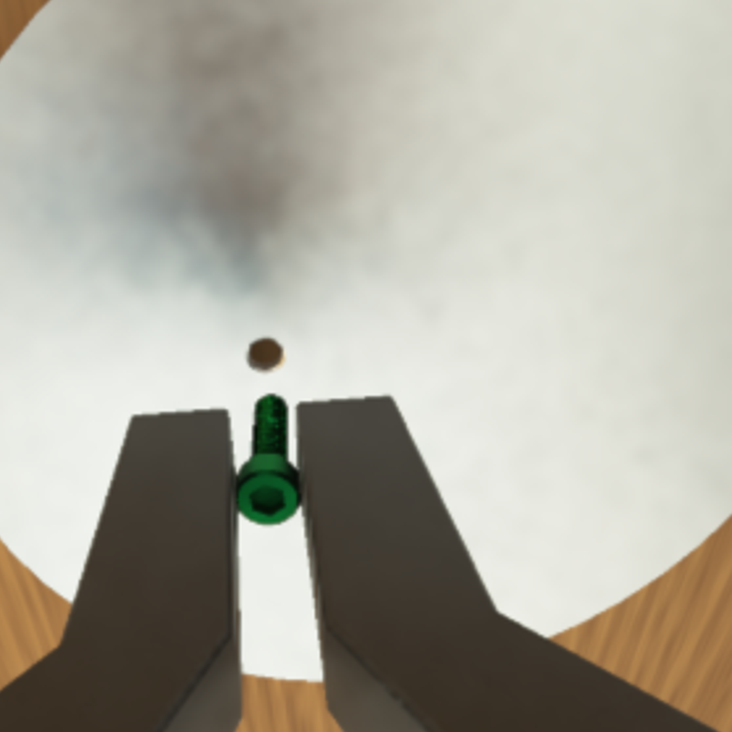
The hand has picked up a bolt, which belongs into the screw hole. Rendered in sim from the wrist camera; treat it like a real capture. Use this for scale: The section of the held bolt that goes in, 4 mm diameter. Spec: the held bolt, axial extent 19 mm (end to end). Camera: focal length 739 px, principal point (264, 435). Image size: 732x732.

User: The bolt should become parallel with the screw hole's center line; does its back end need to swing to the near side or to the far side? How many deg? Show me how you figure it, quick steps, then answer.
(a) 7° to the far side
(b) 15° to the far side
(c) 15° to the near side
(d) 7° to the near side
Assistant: Leading end at (271, 408)
10 mm back along its center line: (269, 452)
If it were straight, that would be at (276, 462)
The difference has a component of 10.3 px to the near side
At about 7.75 px/mm, that's 10.3 / 7.75 = 1.3 mm
Its back end leans asin(1.3 / 10) = 7° that way, so its leading end points to the far side
Final answer: a
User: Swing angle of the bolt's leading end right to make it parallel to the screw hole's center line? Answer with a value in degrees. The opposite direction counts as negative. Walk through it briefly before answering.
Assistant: Leading end at (271, 408)
10 mm back along its center line: (269, 452)
If it were straight, that would be at (276, 462)
The difference has a component of 6.1 px left
At about 9.8 px/mm, that's 6.1 / 9.8 = 0.6 mm
Its back end leans asin(0.6 / 10) = 3° that way, so its leading end points right
Final answer: -3
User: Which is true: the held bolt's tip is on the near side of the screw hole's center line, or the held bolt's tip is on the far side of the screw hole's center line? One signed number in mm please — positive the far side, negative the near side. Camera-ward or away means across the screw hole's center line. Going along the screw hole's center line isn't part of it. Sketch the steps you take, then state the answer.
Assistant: Leading end at (271, 408), screw hole at (265, 355)
Gap along the axis ≈ 10.2 mm
Pushed straight in, it lands at (267, 363)
Its miss has a component of 7.5 px to the far side
Scale that way ≈ 7.0 px/mm
Offset = 7.5 / 7.0 = 1.1 mm
Final answer: 1.1
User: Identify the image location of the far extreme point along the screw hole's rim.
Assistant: (267, 371)
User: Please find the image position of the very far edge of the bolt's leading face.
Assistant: (272, 424)
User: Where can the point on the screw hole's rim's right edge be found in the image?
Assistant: (283, 354)
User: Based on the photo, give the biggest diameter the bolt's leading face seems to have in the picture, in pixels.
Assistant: 35 px
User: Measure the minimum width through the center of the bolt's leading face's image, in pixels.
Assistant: 31 px
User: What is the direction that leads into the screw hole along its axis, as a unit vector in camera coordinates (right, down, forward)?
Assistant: [-0.05, -0.59, 0.81]
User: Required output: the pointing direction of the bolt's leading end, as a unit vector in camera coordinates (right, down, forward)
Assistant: [0.03, -0.48, 0.88]
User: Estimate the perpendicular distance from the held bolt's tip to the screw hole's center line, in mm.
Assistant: 1.1 mm
